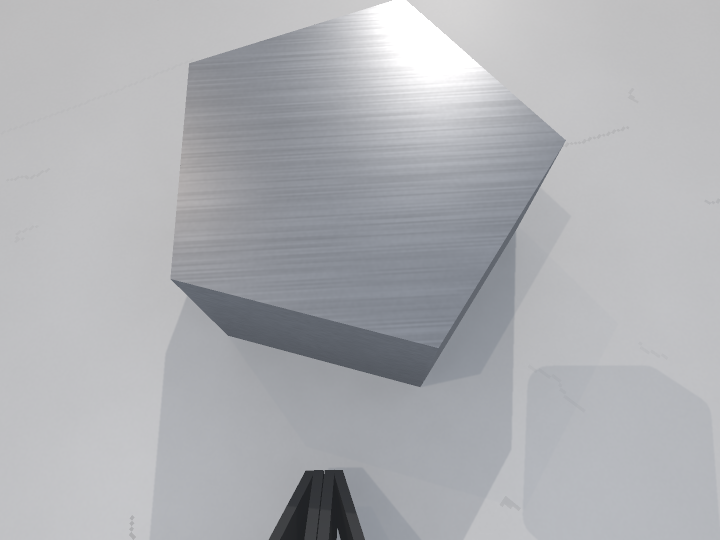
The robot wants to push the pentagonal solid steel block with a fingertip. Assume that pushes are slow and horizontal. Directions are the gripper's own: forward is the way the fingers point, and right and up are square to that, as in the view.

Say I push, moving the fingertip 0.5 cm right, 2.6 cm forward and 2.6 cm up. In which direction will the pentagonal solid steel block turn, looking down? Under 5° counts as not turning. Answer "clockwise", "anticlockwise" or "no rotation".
no rotation

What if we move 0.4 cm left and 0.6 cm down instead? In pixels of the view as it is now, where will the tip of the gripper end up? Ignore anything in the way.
(310, 518)
